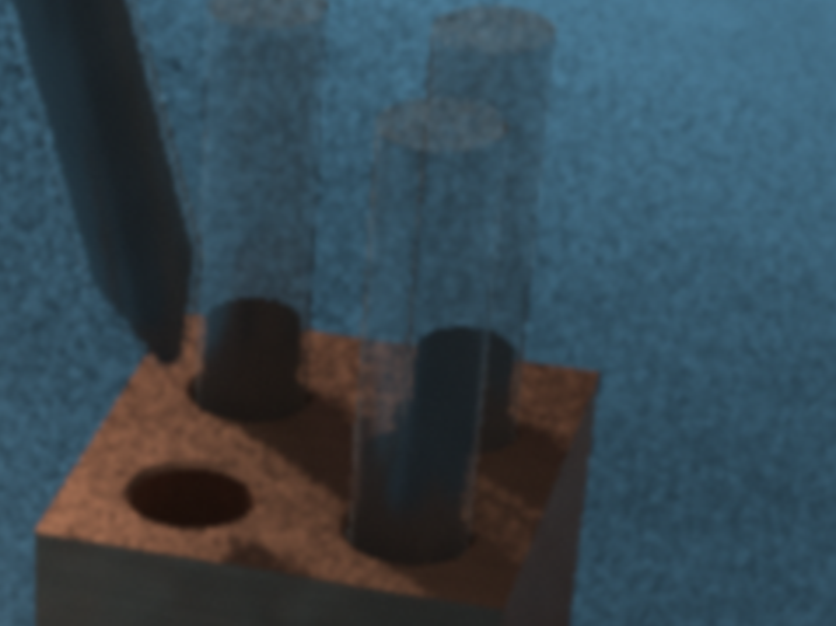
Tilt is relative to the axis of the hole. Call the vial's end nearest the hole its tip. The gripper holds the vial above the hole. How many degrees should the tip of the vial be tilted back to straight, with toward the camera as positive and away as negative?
+4°
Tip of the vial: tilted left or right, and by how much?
Right by 14°
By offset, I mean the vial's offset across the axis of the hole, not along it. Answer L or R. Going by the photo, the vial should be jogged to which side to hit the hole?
R
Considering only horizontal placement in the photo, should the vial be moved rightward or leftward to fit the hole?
It should be moved rightward.
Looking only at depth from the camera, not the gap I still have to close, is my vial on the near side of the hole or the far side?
It's on the far side.
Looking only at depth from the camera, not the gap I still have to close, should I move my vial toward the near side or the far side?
Toward the near side.
